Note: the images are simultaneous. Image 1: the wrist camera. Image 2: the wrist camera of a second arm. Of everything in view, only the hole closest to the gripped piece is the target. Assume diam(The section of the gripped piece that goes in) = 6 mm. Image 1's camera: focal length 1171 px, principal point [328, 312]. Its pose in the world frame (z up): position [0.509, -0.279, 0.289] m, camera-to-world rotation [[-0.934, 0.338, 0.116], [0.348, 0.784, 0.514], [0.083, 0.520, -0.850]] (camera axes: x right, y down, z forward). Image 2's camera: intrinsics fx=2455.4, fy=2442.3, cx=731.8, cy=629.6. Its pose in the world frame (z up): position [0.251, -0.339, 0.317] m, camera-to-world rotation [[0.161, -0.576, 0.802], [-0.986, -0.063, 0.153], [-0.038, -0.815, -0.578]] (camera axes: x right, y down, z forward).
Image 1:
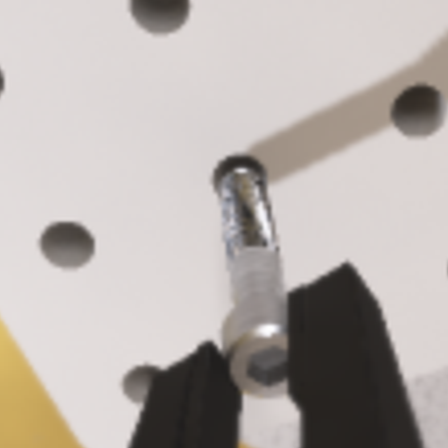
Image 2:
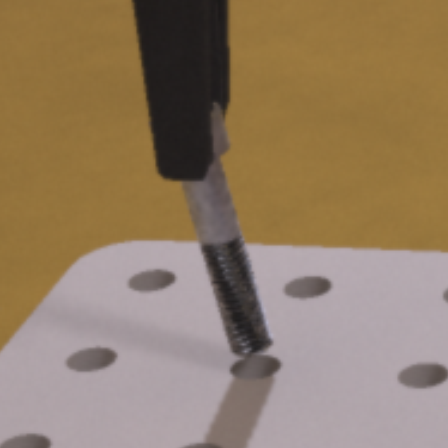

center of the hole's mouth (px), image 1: [240, 179]
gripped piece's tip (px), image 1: [242, 189]
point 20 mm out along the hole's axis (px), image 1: [243, 256]
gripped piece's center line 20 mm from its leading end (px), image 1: [257, 281]
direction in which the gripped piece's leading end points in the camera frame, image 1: [-0.14, -0.59, 0.80]
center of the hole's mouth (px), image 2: [255, 367]
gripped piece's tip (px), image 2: [252, 347]
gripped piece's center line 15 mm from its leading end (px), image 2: [223, 249]
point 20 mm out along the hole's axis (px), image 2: [233, 235]
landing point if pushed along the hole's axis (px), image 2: [256, 368]
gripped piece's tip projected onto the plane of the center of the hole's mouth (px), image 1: [242, 177]
